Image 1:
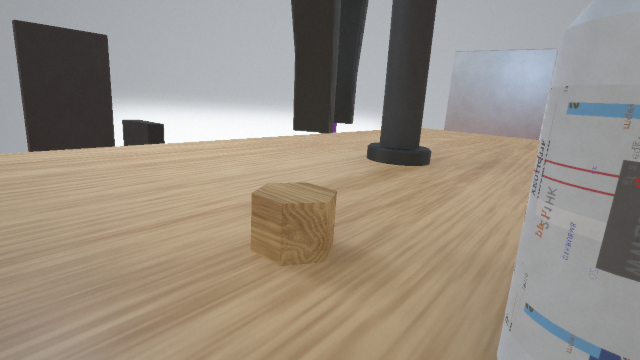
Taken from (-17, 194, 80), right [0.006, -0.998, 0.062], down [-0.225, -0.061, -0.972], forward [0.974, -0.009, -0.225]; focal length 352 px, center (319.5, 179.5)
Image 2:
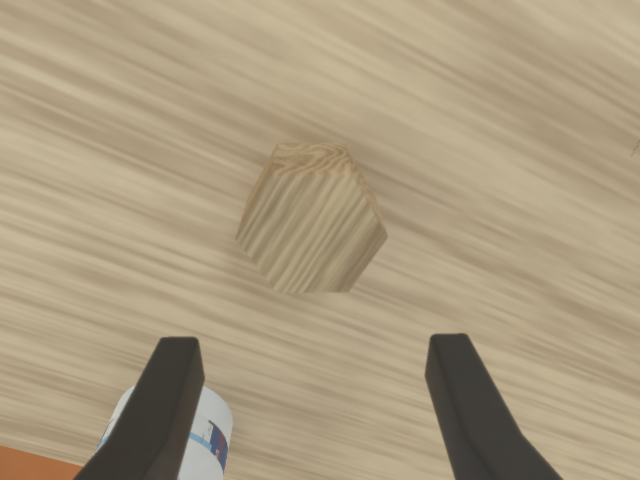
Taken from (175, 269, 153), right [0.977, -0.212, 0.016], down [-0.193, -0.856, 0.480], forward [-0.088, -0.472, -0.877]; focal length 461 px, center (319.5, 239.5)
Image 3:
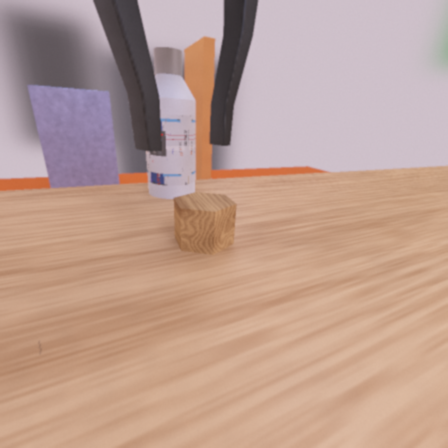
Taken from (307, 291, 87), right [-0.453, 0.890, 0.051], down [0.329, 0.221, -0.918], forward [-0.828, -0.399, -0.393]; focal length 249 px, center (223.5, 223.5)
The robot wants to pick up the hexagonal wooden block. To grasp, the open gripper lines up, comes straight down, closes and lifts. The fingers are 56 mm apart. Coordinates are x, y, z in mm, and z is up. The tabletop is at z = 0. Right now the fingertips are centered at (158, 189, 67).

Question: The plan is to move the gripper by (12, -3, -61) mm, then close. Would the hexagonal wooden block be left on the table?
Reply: Yes

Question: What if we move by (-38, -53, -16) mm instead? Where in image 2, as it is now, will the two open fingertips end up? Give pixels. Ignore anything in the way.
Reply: (156, 459) and (321, 456)

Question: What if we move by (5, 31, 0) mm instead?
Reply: (175, 249) and (435, 246)

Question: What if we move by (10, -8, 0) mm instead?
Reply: (249, 377) and (467, 374)

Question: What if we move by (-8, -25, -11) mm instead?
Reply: (210, 399) and (398, 397)
